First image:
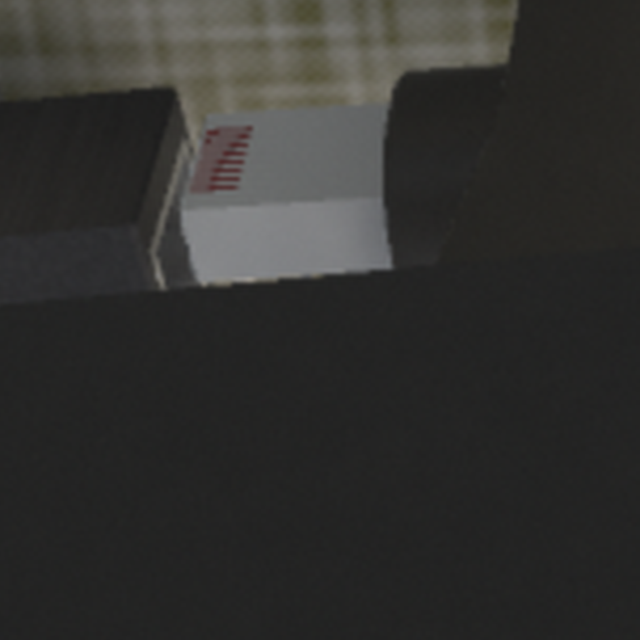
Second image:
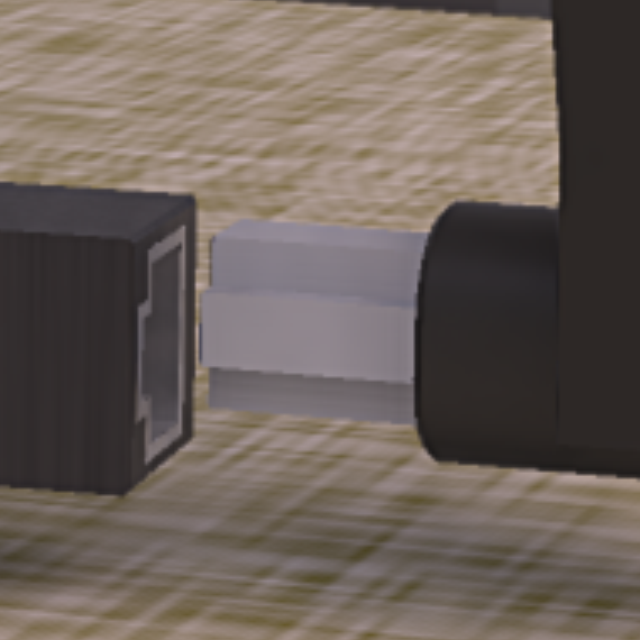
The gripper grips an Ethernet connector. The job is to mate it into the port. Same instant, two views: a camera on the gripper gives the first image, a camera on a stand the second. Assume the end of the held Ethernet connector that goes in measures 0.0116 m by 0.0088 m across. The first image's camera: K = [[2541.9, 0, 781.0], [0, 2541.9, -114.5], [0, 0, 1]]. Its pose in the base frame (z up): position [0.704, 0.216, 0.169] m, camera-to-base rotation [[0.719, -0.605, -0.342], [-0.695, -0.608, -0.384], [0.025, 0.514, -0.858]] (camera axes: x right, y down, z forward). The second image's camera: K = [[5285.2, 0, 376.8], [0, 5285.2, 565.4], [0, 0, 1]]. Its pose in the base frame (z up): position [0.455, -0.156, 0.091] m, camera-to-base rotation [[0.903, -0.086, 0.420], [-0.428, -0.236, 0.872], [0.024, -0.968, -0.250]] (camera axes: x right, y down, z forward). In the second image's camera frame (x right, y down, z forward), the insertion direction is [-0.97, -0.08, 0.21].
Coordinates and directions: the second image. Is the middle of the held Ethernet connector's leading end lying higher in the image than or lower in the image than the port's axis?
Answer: Higher
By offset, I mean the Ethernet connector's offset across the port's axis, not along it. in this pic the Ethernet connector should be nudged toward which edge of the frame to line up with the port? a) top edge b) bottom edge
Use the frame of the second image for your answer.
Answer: b
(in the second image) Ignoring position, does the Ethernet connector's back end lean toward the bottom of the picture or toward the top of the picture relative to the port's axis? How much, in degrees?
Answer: 0°
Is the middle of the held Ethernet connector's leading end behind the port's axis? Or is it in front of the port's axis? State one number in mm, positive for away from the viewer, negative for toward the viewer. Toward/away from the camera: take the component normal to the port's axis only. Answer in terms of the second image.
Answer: +4.3
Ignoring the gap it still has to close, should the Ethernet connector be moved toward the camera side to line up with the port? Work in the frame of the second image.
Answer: Yes
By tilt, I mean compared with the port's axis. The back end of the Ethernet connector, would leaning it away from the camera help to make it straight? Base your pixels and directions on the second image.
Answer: Yes
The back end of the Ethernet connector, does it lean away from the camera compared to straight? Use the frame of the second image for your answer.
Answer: No
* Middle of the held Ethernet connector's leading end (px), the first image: (199, 196)
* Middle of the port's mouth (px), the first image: (181, 239)
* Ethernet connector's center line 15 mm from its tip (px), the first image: (401, 183)
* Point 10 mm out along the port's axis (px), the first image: (312, 226)
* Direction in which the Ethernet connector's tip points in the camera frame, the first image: [-1.00, 0.07, 0.01]
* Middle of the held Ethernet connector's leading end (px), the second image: (222, 313)
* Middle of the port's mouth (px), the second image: (164, 343)
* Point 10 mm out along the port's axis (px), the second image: (312, 354)
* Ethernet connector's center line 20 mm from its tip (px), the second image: (513, 336)
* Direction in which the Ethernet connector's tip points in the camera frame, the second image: [-0.97, -0.09, 0.25]
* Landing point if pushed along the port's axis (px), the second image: (183, 310)
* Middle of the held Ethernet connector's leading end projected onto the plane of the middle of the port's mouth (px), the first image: (163, 200)
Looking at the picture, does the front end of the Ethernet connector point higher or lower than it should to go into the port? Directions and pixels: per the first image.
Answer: higher
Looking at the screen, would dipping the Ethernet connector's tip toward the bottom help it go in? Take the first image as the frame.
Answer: Yes
